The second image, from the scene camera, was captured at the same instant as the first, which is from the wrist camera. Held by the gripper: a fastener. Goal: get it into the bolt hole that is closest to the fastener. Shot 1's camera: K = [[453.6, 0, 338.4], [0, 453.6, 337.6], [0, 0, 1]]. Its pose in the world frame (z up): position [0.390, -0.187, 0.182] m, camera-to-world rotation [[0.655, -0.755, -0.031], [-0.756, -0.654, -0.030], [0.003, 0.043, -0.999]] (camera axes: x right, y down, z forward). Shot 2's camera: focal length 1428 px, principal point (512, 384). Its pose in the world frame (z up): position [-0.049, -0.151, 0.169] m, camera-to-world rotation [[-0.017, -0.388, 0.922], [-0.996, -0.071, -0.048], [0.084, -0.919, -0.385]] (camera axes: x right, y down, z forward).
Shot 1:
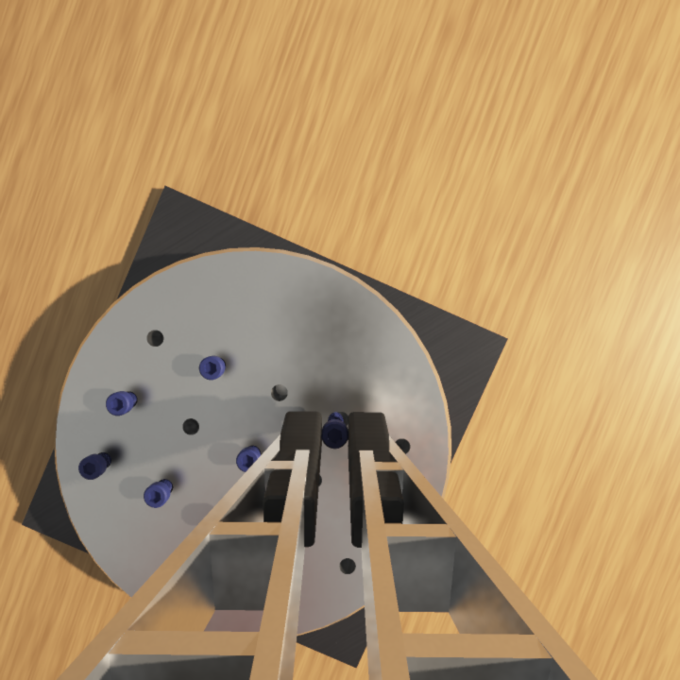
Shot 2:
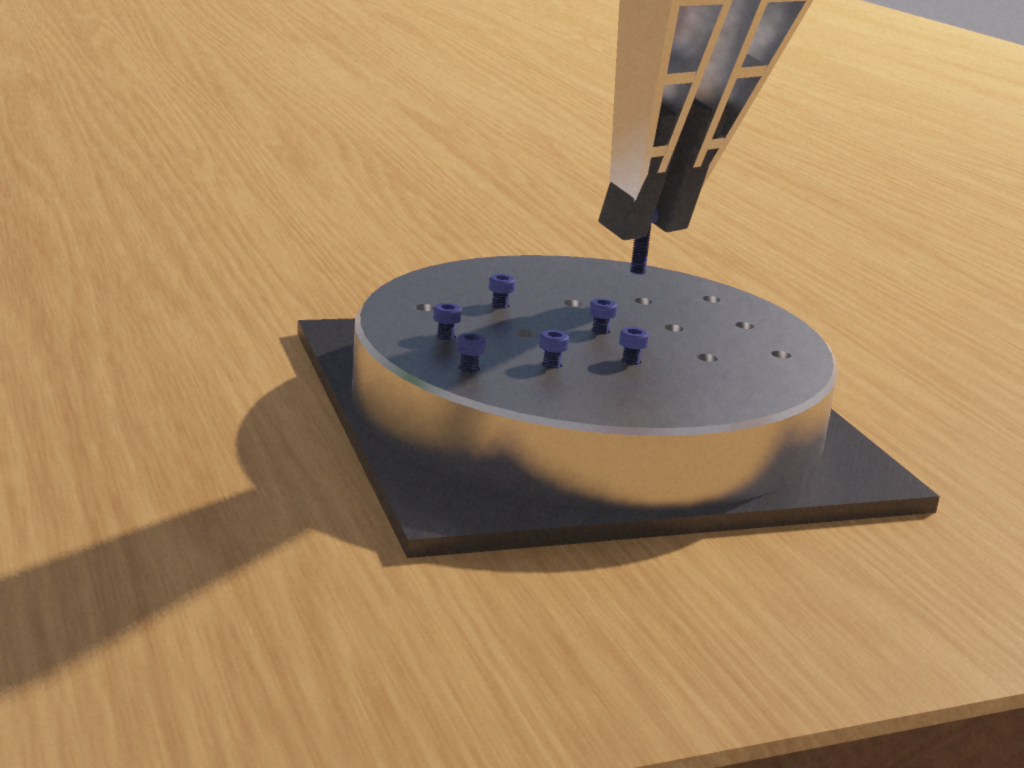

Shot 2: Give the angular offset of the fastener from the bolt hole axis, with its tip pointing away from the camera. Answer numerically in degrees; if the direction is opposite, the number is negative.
0
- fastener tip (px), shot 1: (335, 419)
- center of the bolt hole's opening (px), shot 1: (340, 419)
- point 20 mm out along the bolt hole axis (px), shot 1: (341, 434)
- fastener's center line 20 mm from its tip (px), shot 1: (334, 435)
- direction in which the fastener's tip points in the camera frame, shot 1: [0.00, -0.04, 1.00]
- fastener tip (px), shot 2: (637, 272)
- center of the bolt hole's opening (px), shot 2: (643, 301)
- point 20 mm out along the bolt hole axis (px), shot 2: (651, 238)
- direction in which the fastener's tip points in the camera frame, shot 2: [-0.08, 0.92, 0.39]
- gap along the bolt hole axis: 9.0 mm
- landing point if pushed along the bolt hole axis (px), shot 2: (634, 300)
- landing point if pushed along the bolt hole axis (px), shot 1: (335, 413)
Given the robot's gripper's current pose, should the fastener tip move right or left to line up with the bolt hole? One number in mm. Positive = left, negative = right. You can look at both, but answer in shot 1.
-1.8
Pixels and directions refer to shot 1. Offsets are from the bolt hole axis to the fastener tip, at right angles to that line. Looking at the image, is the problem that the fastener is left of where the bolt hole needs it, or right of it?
It's left of it.
